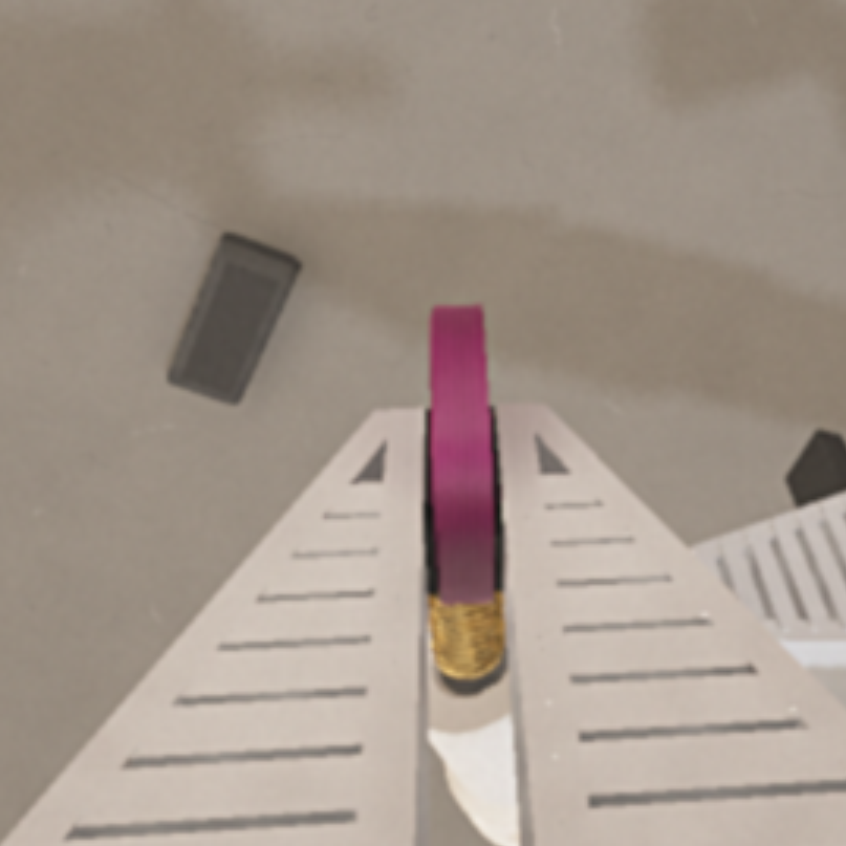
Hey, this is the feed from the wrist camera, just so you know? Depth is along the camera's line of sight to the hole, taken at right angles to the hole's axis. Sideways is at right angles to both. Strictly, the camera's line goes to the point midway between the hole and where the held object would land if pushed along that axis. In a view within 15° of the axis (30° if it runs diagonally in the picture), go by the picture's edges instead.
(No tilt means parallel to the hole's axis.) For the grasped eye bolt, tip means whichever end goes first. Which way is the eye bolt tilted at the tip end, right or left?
Left
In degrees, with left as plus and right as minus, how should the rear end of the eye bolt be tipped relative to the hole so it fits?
+19°
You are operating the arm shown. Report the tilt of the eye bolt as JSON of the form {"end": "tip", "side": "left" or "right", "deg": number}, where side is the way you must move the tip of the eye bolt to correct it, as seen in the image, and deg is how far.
{"end": "tip", "side": "right", "deg": 19}
